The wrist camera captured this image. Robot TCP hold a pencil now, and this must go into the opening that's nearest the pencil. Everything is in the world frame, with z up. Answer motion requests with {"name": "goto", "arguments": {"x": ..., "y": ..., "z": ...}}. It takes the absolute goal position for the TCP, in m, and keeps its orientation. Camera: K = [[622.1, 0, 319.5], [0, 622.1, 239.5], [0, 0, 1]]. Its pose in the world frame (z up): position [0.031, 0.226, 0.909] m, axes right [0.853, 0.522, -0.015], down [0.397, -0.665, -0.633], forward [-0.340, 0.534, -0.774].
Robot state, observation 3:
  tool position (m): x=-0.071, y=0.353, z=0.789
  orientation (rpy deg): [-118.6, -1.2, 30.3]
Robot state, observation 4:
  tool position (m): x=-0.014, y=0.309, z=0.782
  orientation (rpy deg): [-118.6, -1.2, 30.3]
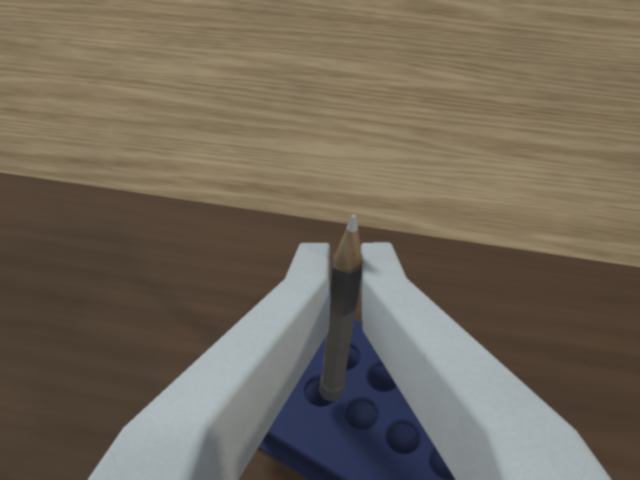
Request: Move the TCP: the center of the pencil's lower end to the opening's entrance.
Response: {"name": "goto", "arguments": {"x": -0.019, "y": 0.310, "z": 0.775}}
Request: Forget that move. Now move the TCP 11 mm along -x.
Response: {"name": "goto", "arguments": {"x": -0.025, "y": 0.309, "z": 0.782}}
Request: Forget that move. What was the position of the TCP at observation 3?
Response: x=-0.071, y=0.353, z=0.789
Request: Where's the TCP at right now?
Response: x=-0.014, y=0.309, z=0.782
